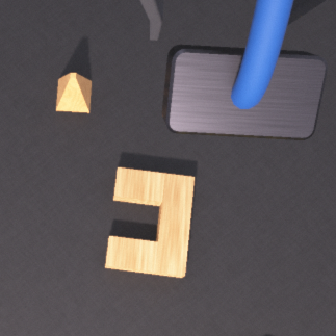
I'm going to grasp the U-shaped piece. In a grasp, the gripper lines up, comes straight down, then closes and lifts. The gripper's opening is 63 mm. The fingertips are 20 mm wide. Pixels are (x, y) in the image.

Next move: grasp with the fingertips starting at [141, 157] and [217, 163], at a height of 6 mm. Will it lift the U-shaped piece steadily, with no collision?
No.
